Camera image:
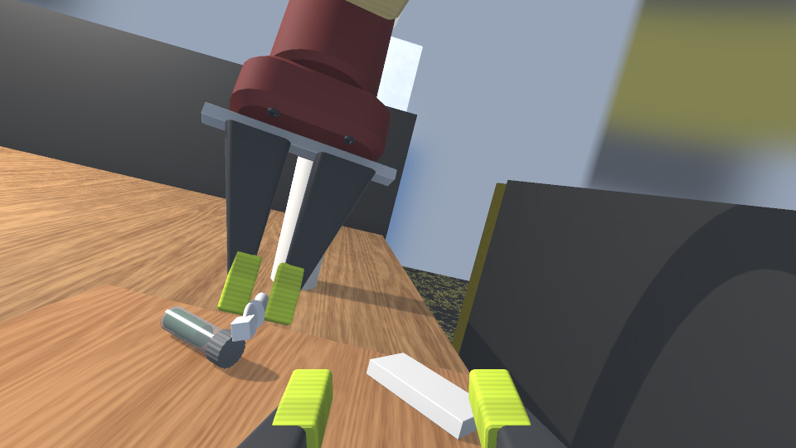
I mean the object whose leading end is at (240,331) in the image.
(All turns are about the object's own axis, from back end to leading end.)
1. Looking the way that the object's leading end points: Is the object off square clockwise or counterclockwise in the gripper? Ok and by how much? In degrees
22° clockwise
